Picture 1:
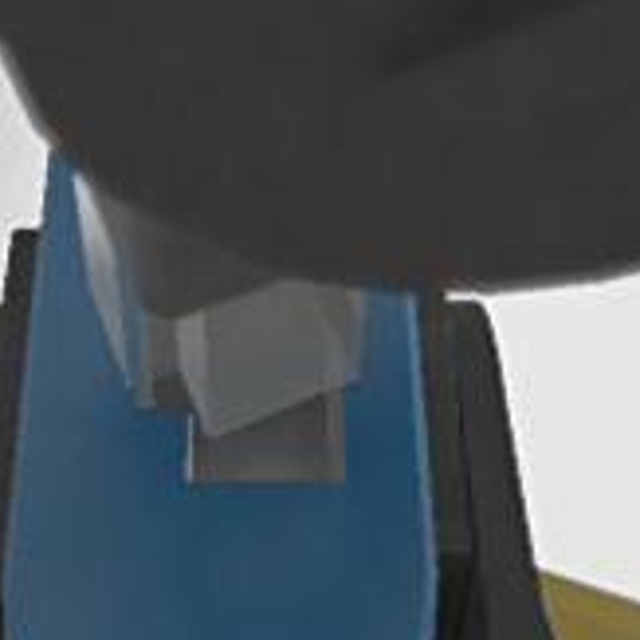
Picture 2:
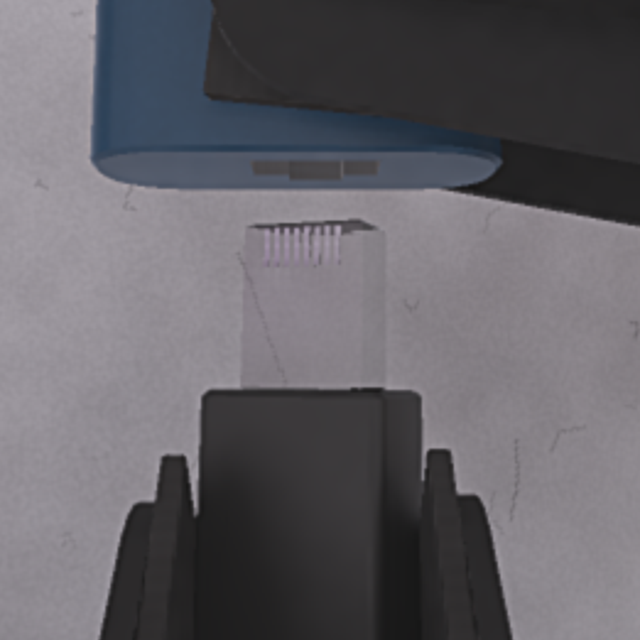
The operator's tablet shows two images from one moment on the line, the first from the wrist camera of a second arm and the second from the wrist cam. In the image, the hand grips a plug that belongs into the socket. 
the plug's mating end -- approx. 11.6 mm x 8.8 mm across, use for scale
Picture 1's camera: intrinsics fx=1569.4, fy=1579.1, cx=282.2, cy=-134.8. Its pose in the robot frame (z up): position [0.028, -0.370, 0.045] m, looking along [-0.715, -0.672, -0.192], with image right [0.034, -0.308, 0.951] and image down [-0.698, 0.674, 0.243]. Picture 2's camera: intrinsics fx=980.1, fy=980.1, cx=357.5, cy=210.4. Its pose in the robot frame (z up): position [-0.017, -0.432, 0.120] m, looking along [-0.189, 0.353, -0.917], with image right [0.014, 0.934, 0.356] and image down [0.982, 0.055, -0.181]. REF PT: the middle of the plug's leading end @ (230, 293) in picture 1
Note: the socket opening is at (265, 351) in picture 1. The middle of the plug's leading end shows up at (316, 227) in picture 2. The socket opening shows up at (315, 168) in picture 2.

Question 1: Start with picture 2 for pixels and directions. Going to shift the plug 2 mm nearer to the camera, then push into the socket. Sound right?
Not yet. Turn the plug 23° clockwise, as seen from its tail end. Then make that move, and slide it straight in.
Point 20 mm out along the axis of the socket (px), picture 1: (269, 84)
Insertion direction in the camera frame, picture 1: [-0.02, 0.70, 0.71]
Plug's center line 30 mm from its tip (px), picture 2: (311, 562)
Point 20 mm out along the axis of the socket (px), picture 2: (315, 386)
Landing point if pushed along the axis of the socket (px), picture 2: (316, 171)
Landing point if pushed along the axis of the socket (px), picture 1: (231, 353)
